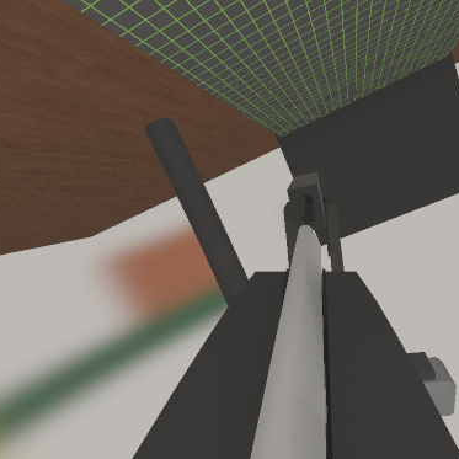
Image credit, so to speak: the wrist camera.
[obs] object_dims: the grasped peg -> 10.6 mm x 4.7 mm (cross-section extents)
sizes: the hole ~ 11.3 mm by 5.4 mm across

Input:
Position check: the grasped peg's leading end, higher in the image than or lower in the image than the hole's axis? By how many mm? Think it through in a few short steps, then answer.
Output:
Tip at [309, 239], hole at [306, 209]
Gap along the axis ≈ 22.9 mm
Pushed straight in, it lands at [310, 221]
Its miss has a component of 12.1 px down in the image
Scale that way ≈ 2.44 px/mm
Offset = 12.1 / 2.44 = 5.0 mm
Final answer: 5.0 mm lower
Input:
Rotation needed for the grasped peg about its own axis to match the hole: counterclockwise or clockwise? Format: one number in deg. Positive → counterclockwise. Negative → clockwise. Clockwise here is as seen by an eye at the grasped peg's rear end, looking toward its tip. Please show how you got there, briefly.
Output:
Across its tip, its midline runs from [303, 242] to [315, 235]
Matched to the hole, that would run from [303, 240] to [316, 237]
So it's rolled about 18° counterclockwise
Final answer: -18
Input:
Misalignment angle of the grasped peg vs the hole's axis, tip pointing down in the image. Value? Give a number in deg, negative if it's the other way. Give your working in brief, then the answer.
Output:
Tip at [309, 239]
50 mm back along its center line: [302, 325]
If it were straight, that would be at [304, 324]
The difference has a component of 0.3 px down in the image
At about 4.61 px/mm, that's 0.3 / 4.61 = 0.1 mm
Its rear end leans asin(0.1 / 50) = 0° that way
Final answer: 0
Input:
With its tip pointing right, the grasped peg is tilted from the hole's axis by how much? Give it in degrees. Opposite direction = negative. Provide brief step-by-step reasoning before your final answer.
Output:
Tip at [309, 239]
50 mm back along its center line: [302, 325]
If it were straight, that would be at [304, 324]
The difference has a component of 1.6 px left
At about 5.49 px/mm, that's 1.6 / 5.49 = 0.3 mm
Its rear end leans asin(0.3 / 50) = 0° that way
Final answer: 0
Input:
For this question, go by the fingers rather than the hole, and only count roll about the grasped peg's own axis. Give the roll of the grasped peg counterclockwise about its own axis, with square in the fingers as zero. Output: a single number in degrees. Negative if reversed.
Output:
29
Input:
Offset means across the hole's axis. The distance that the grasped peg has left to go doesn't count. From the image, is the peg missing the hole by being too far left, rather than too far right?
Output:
No
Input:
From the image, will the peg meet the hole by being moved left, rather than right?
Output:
Yes
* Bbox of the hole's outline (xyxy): [298, 195, 314, 223]
